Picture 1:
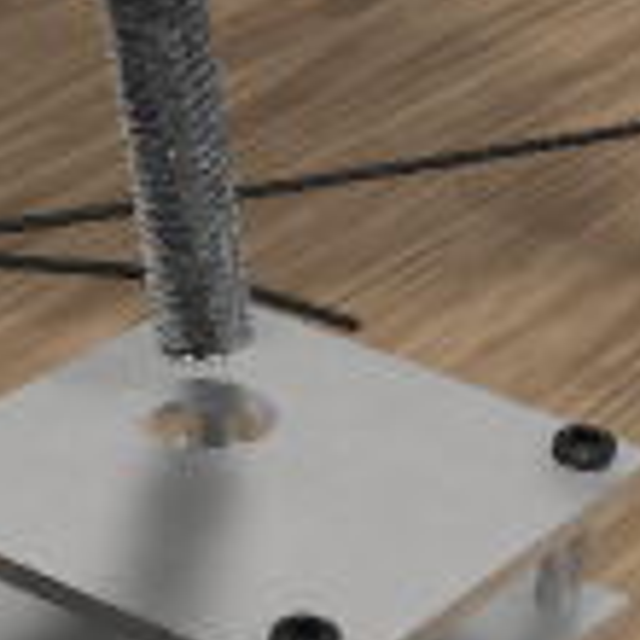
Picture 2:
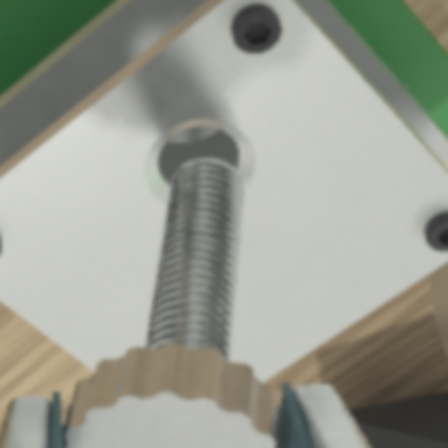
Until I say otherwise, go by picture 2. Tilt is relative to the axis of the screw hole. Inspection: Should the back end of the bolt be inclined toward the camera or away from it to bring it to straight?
The back end should be inclined 3° away from the camera.
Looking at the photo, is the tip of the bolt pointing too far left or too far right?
It's pointing too far right.
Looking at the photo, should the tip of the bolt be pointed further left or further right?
It should be pointed further left.
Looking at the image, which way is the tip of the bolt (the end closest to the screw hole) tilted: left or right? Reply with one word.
right
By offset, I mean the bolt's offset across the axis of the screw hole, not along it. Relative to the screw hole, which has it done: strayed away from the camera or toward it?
toward
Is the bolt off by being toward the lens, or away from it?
Toward the lens, 1.4 mm.
